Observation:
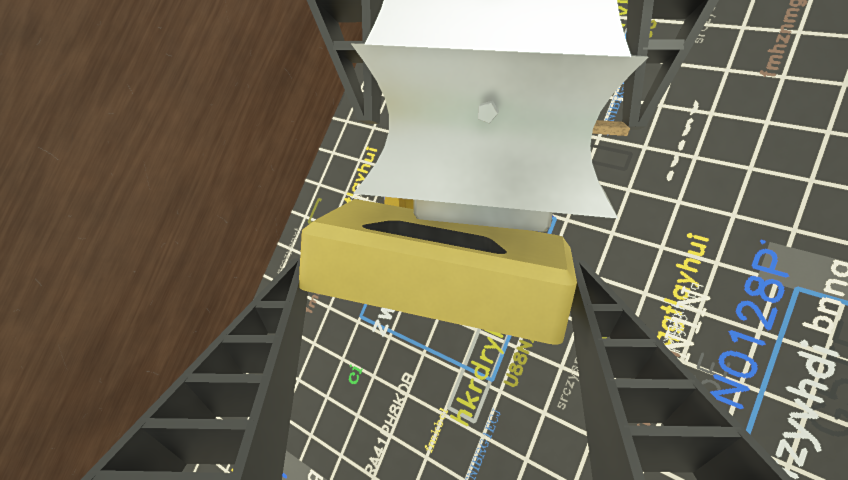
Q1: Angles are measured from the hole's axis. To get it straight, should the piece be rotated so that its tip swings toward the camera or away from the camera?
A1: Toward the camera

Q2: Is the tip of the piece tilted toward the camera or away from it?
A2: away

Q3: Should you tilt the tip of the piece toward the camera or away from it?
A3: toward

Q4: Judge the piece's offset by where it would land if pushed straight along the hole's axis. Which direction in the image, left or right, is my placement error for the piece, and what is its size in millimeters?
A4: Right, 9.7 mm

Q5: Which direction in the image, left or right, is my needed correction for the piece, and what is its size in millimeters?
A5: Left, 9.7 mm

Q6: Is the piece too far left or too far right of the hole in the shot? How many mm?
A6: Right, 9.7 mm

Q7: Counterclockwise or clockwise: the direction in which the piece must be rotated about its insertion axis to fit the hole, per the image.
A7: clockwise

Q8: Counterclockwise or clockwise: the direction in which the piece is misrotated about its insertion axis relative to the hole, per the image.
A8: counterclockwise

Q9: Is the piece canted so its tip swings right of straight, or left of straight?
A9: Right
